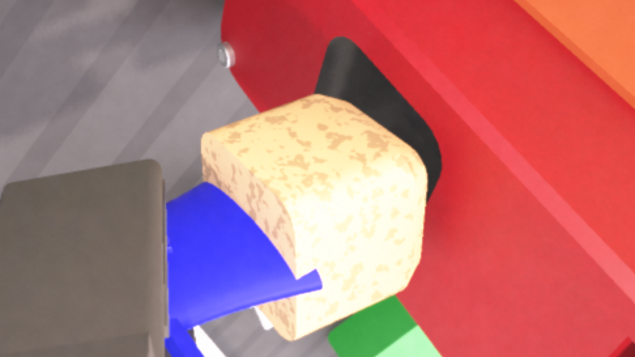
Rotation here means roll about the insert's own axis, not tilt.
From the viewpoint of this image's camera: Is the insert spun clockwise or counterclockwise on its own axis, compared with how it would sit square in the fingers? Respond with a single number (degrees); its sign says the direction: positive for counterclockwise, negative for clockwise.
-13
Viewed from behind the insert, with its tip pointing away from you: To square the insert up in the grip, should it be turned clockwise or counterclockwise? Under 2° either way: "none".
Counterclockwise
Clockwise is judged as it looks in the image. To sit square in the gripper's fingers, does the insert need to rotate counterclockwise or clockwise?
Counterclockwise
